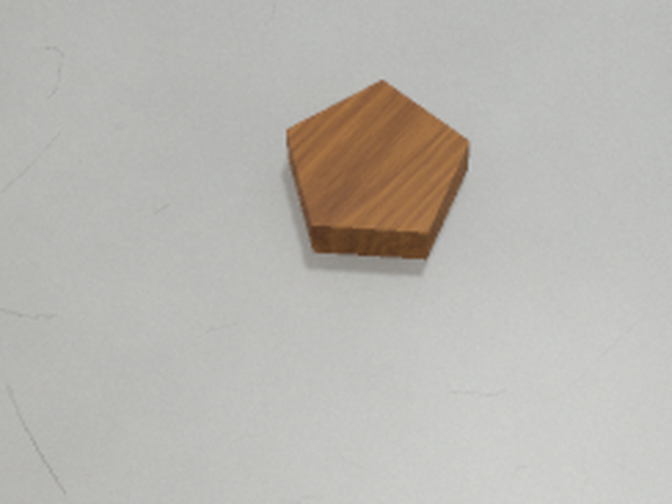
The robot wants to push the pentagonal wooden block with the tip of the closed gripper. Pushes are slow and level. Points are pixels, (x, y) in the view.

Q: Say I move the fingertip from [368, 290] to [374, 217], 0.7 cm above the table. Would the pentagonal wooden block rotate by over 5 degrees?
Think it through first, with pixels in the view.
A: In the view, it goes mostly up.
The center of mass is at [375, 175].
The push's line passes through the center of mass.
Pushing up, through the center of mass, slides it with almost no turn.
Answer: No
